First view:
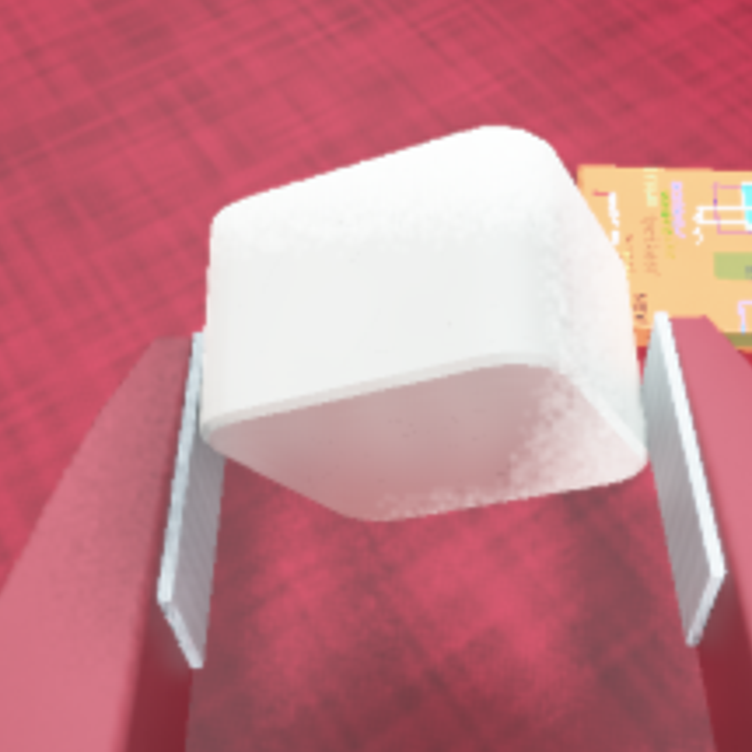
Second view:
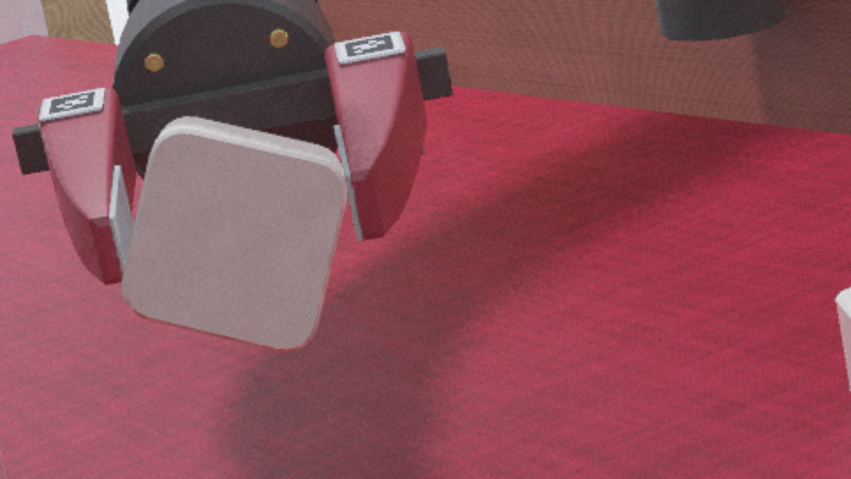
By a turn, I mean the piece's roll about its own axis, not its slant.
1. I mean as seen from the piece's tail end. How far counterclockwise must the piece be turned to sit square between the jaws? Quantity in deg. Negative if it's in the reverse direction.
-24

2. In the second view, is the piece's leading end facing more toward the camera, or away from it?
toward

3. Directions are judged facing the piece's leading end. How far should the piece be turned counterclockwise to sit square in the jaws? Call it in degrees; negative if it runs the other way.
+24

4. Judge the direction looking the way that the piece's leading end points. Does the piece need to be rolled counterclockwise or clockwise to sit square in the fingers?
clockwise

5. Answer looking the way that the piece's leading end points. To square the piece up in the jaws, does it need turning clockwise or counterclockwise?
clockwise
